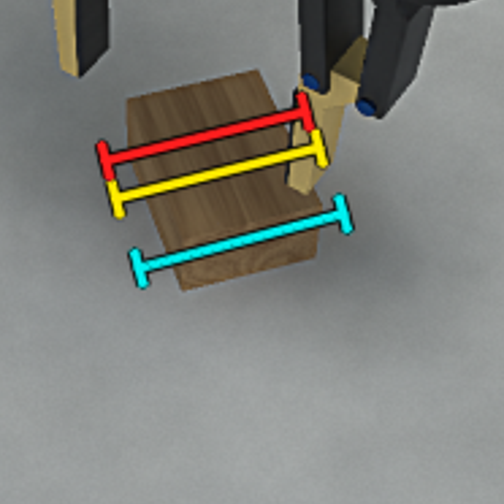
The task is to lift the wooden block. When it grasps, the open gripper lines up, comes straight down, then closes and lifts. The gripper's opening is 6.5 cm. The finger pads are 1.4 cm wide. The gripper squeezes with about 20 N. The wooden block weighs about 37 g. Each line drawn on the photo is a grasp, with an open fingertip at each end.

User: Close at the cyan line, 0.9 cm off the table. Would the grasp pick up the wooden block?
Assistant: Yes.
